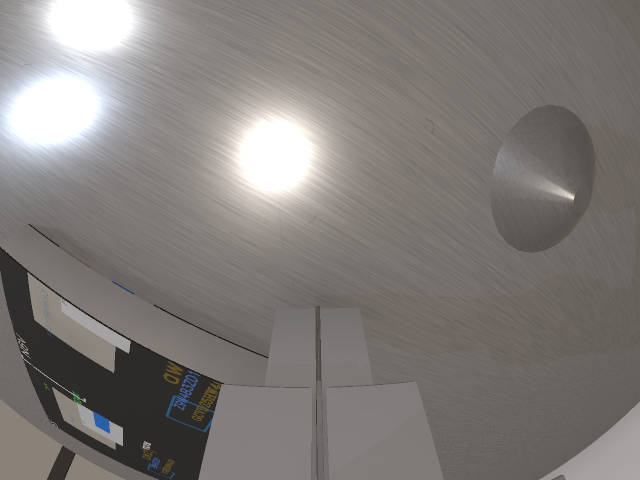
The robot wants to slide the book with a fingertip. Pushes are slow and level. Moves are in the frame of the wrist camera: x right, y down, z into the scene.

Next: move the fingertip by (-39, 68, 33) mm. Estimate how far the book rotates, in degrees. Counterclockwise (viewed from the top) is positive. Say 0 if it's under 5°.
-16

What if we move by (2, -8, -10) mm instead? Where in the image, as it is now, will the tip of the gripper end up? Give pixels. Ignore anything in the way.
(324, 311)

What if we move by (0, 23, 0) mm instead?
(318, 380)

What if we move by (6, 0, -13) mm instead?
(334, 337)

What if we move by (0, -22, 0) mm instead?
(317, 269)
